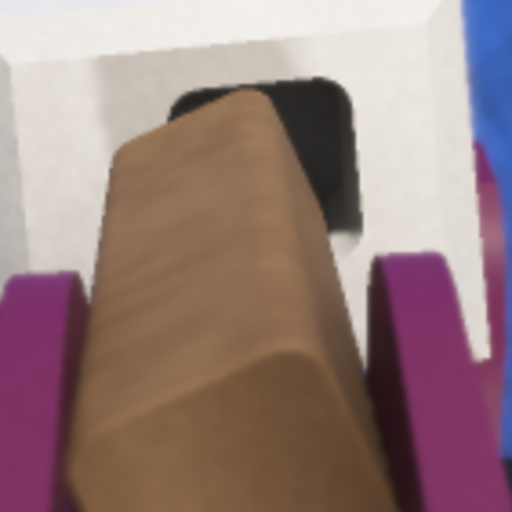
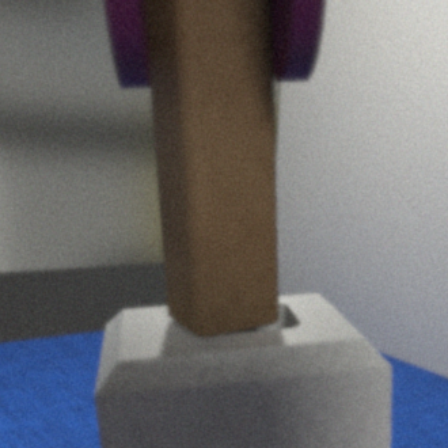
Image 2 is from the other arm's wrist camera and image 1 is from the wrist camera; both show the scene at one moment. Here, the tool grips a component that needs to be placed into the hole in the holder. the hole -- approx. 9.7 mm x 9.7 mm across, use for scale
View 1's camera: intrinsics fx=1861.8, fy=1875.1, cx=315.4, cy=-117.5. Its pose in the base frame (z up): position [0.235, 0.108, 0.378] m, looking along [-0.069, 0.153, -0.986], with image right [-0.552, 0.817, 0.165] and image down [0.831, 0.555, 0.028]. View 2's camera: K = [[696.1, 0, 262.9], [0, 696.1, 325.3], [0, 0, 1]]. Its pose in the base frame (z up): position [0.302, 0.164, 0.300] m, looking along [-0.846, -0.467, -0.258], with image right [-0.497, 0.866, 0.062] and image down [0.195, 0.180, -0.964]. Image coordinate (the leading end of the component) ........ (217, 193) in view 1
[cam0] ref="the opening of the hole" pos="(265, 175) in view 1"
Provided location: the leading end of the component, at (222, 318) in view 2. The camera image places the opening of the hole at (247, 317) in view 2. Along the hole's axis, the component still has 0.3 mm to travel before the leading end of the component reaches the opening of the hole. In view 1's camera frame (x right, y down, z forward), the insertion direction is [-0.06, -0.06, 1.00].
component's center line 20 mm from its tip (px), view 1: (226, 321)
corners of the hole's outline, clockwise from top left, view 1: (164, 92), (350, 73), (366, 257), (181, 276)
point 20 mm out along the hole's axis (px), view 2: (237, 112)
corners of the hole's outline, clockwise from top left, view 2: (196, 309), (285, 301), (304, 327), (203, 336)
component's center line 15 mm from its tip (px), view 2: (215, 166)
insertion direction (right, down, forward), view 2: [0.04, 0.95, 0.30]
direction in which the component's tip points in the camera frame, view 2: [0.03, 0.94, 0.33]
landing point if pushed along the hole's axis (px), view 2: (223, 321)
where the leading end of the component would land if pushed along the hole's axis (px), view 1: (217, 192)

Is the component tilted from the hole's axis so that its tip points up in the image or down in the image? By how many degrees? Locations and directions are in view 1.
2 deg up

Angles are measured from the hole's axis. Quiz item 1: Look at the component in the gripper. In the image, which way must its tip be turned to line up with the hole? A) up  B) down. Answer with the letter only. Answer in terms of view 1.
B

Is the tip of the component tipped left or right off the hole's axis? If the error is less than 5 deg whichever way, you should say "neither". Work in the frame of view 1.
neither

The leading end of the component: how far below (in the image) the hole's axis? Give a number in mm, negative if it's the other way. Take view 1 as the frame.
0.8

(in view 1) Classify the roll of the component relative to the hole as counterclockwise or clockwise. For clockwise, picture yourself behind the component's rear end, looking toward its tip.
counterclockwise

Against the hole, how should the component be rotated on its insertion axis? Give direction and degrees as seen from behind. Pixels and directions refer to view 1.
Clockwise 19°

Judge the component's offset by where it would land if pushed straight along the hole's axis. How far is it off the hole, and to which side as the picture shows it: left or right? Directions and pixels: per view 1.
2.5 mm to the left

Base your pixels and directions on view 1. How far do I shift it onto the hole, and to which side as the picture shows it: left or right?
2.5 mm to the right
